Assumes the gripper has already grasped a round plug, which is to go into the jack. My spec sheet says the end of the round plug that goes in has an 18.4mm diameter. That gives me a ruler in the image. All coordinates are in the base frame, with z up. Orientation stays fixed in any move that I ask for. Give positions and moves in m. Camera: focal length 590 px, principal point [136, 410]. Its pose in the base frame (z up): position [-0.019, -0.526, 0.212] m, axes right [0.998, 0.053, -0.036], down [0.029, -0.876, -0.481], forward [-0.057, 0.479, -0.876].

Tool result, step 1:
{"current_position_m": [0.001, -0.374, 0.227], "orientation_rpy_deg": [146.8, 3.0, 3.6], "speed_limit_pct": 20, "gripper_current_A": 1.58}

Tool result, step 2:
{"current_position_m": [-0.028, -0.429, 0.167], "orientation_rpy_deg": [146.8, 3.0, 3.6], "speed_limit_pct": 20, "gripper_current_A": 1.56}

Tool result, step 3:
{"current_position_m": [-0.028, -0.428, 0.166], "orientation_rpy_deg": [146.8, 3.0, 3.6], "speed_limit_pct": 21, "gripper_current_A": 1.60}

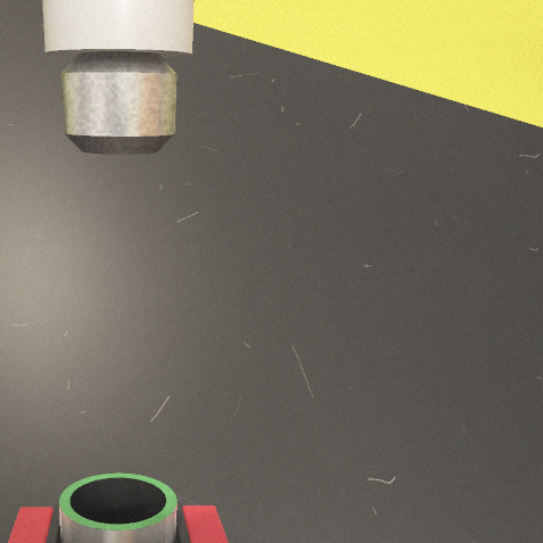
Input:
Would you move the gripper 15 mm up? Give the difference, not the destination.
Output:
[0.000, 0.000, 0.015]
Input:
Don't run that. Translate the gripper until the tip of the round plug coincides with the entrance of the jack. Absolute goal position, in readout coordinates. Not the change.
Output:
[-0.028, -0.474, 0.122]
